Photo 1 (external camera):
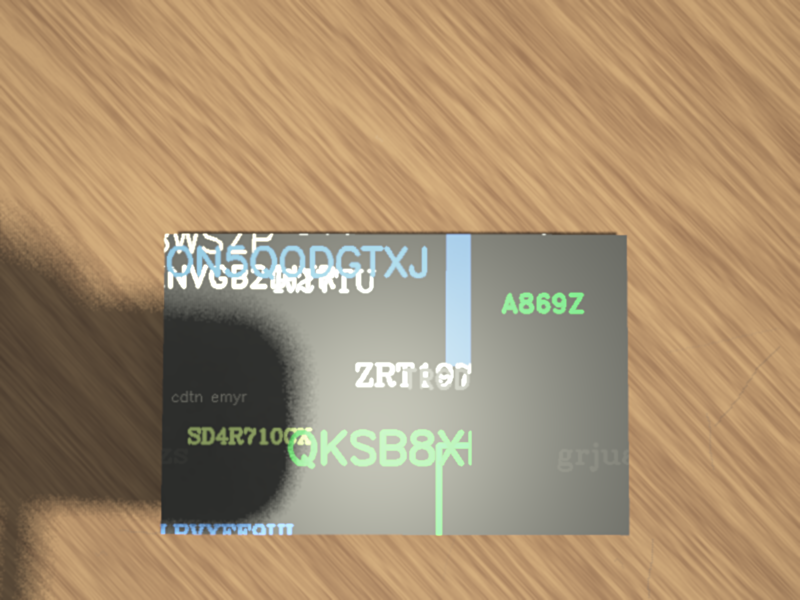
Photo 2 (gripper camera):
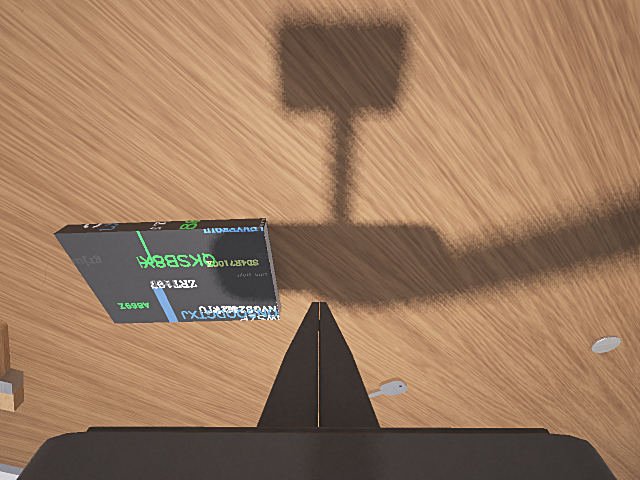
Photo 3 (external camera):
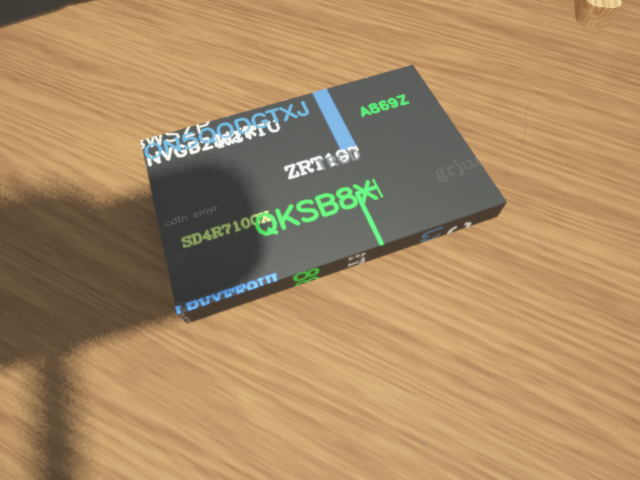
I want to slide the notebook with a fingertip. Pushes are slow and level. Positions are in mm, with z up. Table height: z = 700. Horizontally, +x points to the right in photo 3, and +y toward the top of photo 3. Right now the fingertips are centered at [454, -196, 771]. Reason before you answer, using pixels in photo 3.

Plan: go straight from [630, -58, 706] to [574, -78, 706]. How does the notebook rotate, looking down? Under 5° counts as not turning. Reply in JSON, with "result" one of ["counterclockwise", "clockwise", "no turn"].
Center of mass: [314, 177]
Path: [489, 64] to [382, 95]
Looking along the push, its line passes 35 mm right of the center of mass.
Pushing on the right turns it counterclockwise.
Answer: {"result": "counterclockwise"}
